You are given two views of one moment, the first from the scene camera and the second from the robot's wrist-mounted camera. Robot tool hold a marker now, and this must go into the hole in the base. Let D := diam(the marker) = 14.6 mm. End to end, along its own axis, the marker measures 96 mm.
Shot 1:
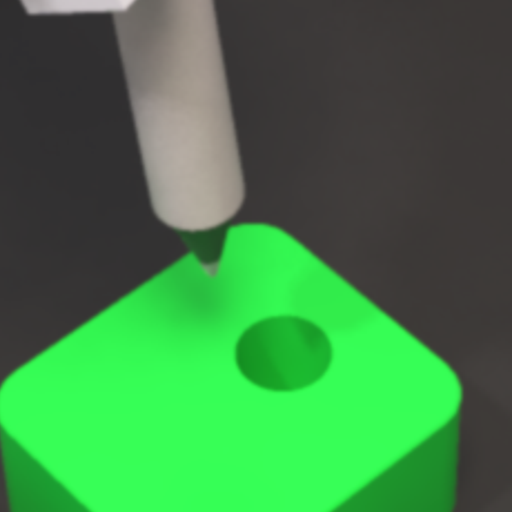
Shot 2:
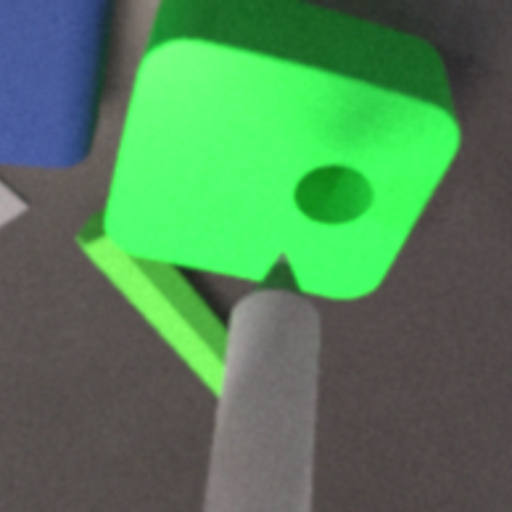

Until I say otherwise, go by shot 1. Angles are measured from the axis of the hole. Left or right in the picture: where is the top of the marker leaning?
Left

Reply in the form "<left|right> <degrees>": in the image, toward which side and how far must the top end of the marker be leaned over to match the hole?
right 5

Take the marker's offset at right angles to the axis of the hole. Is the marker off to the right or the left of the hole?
It's off to the left.

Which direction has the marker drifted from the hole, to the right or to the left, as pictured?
It has drifted to the left.

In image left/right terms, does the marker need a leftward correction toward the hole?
No

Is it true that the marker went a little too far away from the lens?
No

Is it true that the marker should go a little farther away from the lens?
Yes

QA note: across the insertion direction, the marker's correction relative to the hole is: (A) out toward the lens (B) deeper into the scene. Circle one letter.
B
